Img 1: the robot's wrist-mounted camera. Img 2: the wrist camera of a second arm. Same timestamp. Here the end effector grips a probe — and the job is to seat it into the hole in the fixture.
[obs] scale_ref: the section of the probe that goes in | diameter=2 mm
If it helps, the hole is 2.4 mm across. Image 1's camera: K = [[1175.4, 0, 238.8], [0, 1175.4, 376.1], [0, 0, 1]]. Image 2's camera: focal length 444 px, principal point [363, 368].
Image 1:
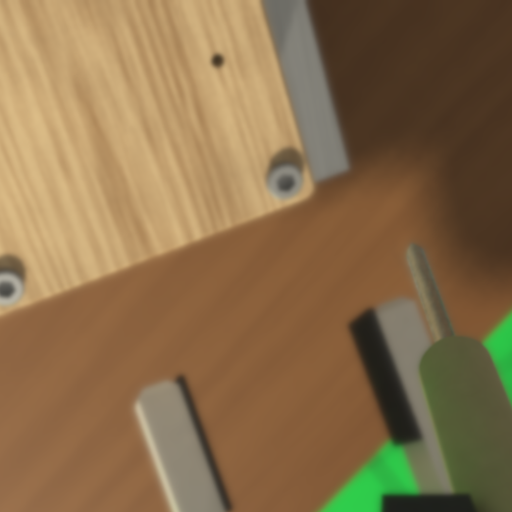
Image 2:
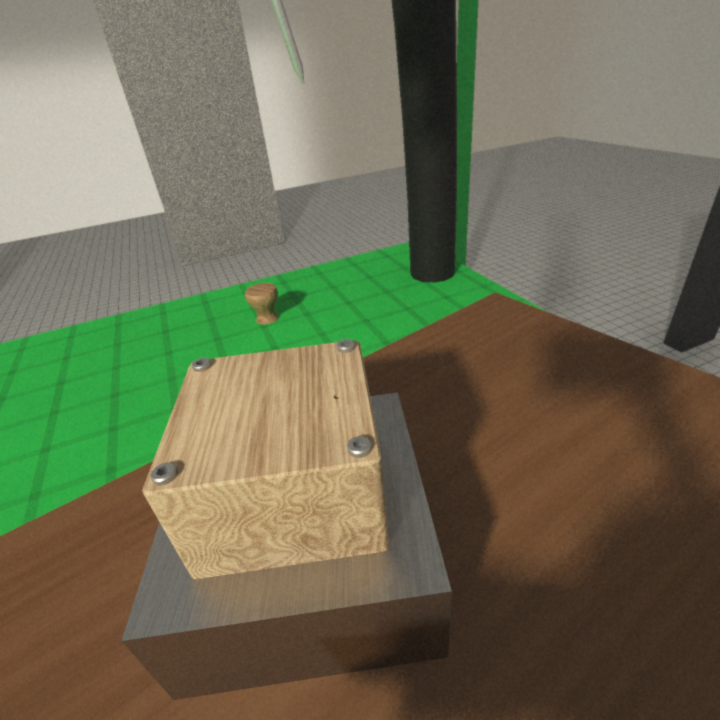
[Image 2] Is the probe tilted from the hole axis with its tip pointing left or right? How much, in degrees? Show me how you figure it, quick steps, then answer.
Tip at [303, 84]
10 mm back along its center line: [284, 26]
If it were straight, that would be at [295, 23]
The difference has a component of 10.7 px left
At about 5.12 px/mm, that's 10.7 / 5.12 = 2.1 mm
Its rear end leans asin(2.1 / 10) = 12° that way, so its tip points right
Answer: 12 degrees right
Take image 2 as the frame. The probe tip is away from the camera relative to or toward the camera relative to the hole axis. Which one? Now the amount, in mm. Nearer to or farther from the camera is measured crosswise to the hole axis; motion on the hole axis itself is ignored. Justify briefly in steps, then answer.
Image 2: tip at [303, 84], hole at [337, 396]
Image 1: tip at [411, 243], hole at [217, 60]
Let g be the gap along the axis, d the offset away from image 2's camera, and s the offset to the right in image 2
s ≈ 3.2 mm
In image 2 it looks 65.1 mm out along the axis: 0.78 g + 0.62 d - 0.01 s = 65.1
In image 1 it looks 28.0 mm out along the axis: 0.31 g - 0.88 d + 0.35 s = 28.0
Solving: g = 84.2 mm, d = -0.9 mm
Answer: 0.9 mm toward
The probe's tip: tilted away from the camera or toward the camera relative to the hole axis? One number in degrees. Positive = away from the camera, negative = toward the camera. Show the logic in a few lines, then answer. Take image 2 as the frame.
If it were straight, the probe would be seen about 88° from end-on
It's seen about 93° from end-on
Its rear end leans 93 - 88 = 5° away from the camera, so its tip points toward the camera
Answer: -5
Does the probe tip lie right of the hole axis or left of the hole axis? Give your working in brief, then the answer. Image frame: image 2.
Tip at [303, 84], hole at [337, 396]
Gap along the axis ≈ 83.7 mm
Pushed straight in, it lands at [347, 396]
Its miss has a component of 10.1 px right
Scale that way ≈ 3.16 px/mm
Offset = 10.1 / 3.16 = 3.2 mm
Answer: Right
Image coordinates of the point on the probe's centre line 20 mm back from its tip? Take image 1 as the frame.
[439, 323]
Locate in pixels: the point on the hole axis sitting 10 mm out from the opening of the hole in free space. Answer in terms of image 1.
[230, 75]
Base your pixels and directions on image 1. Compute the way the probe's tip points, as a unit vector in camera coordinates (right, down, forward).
[0.00, -0.47, 0.88]
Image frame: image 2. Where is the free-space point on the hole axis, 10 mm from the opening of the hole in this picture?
[333, 371]
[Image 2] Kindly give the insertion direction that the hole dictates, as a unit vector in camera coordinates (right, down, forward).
[0.09, 0.81, 0.58]
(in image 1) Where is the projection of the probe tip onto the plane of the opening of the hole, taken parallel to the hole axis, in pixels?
[236, 57]
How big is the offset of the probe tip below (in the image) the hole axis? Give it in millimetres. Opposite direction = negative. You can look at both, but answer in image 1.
-0.4
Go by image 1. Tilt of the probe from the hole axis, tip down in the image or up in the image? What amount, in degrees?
1 degree down
